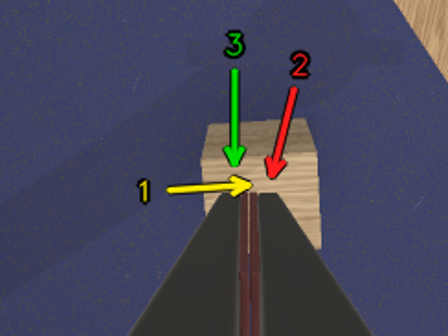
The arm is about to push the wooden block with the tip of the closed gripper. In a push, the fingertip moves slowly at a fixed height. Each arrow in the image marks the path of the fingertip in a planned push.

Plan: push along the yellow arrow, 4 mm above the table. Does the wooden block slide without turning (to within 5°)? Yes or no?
No
